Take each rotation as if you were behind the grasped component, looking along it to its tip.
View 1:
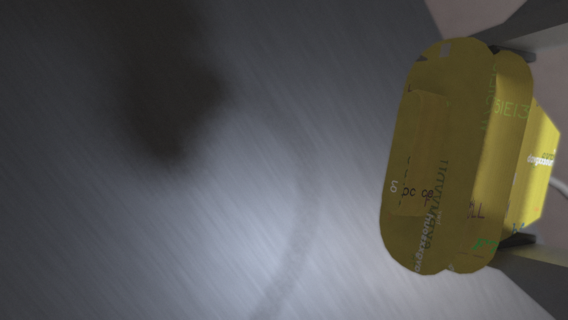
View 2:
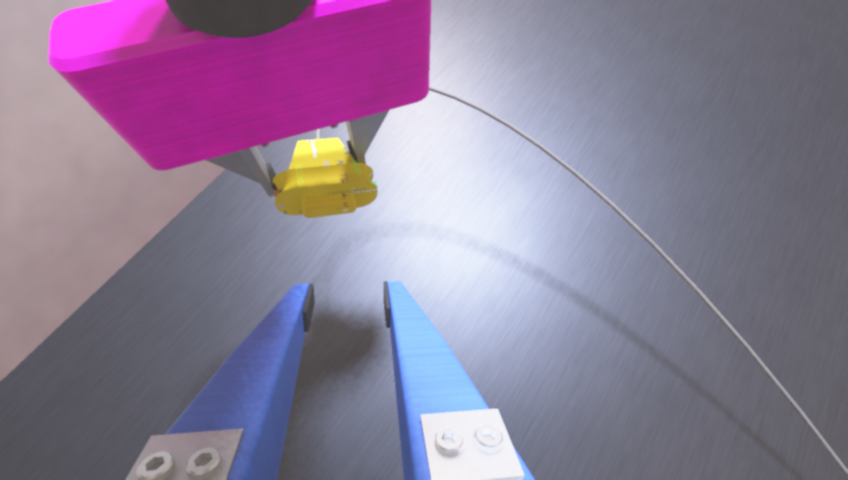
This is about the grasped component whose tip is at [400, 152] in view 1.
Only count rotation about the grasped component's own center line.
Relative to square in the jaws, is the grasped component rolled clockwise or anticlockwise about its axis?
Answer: anticlockwise
